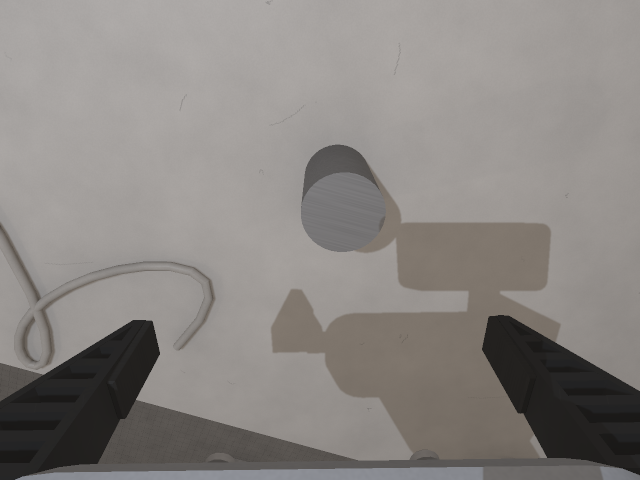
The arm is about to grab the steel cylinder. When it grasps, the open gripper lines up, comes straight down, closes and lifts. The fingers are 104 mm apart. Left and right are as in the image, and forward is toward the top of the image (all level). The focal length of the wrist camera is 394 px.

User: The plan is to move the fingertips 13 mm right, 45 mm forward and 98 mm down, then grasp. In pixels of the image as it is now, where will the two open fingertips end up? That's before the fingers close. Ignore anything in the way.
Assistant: [241, 136] and [450, 133]

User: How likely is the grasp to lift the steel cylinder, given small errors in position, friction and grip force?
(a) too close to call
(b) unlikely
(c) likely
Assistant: b
